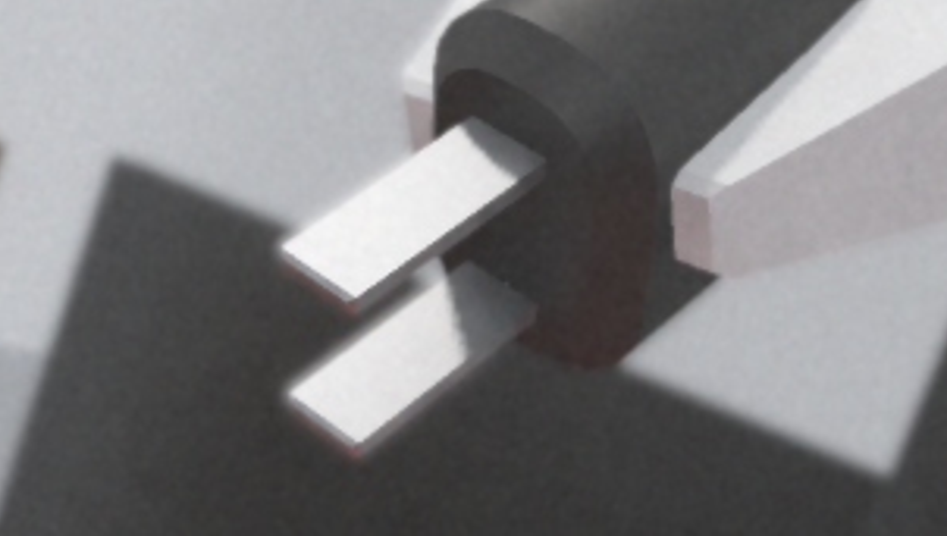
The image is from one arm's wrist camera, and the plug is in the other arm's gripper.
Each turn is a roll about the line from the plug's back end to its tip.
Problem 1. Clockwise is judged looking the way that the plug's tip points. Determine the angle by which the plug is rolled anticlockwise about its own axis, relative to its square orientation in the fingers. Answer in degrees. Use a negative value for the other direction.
13
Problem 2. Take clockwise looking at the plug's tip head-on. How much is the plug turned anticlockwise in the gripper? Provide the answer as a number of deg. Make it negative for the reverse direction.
-13
